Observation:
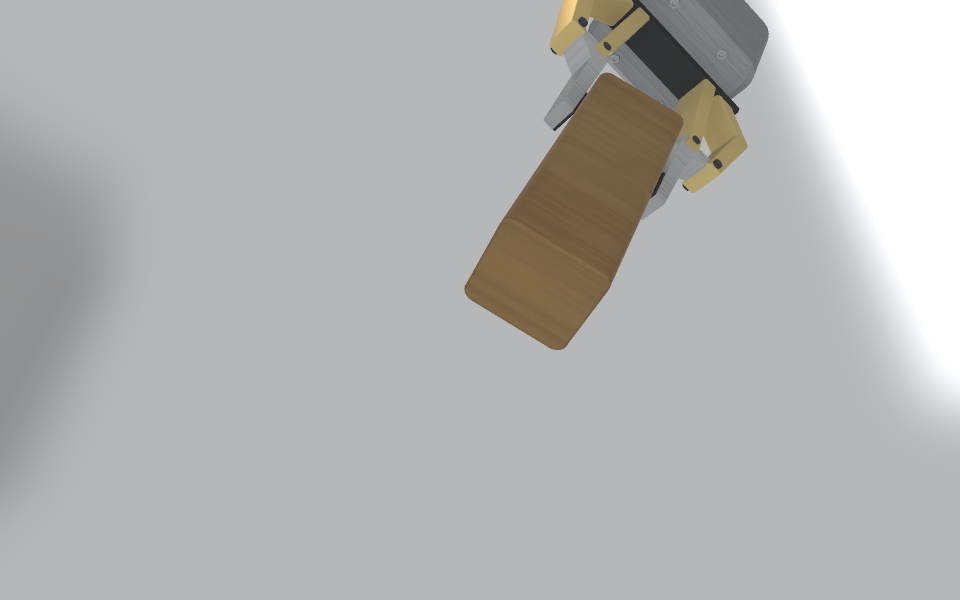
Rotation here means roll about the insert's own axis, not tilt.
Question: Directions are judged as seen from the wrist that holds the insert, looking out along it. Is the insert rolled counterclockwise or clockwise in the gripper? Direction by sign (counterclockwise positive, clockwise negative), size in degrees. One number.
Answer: -16
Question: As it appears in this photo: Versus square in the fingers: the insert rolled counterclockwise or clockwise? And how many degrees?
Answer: counterclockwise, 16 degrees
